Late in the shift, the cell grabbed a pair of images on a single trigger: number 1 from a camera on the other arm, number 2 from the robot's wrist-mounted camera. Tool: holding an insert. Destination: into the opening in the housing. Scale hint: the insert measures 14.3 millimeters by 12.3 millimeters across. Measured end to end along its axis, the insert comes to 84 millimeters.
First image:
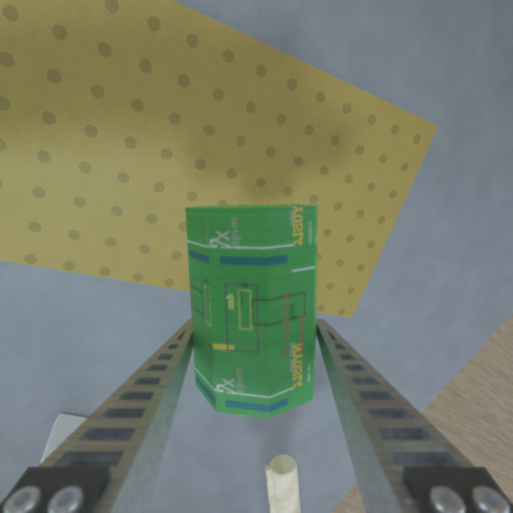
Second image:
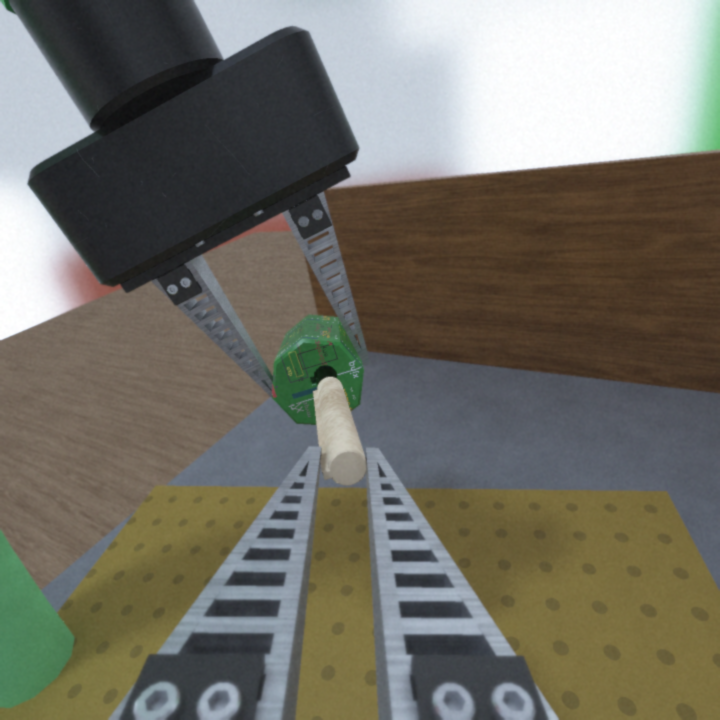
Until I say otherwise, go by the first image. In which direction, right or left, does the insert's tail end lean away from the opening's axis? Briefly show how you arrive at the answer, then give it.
Leading end at [283, 463]
20 mm back along its center line: [286, 501]
If it were straight, that would be at [283, 501]
The difference has a component of 3.2 px right
At about 2.14 px/mm, that's 3.2 / 2.14 = 1.5 mm
Its tail end leans asin(1.5 / 20) = 4° that way, so its leading end points left
=> right

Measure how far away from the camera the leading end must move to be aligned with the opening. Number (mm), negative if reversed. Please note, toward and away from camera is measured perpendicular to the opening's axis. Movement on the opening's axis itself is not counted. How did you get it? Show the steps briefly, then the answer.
The first image: leading end at [283, 463], opening at [271, 384]
The second image: leading end at [330, 388], opening at [325, 376]
Let g be the gap along the axis, d the offset away from the first image's camera, and s the offset to the right in the first image
s ≈ 5.0 mm
In the first image it looks 34.0 mm out along the axis: 0.85 g - 0.52 d + 0.01 s = 34.0
In the second image it looks 5.8 mm out along the axis: 0.31 g + 0.81 d - 0.5 s = 5.8
Solving: g = 37.4 mm, d = -4.1 mm
=> +4.1
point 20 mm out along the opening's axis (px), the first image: [271, 423]
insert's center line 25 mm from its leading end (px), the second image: [333, 405]
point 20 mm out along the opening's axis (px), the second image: [325, 388]
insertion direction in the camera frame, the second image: [-0.06, -0.27, 0.96]
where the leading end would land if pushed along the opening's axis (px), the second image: [329, 367]
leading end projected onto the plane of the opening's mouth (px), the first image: [282, 389]
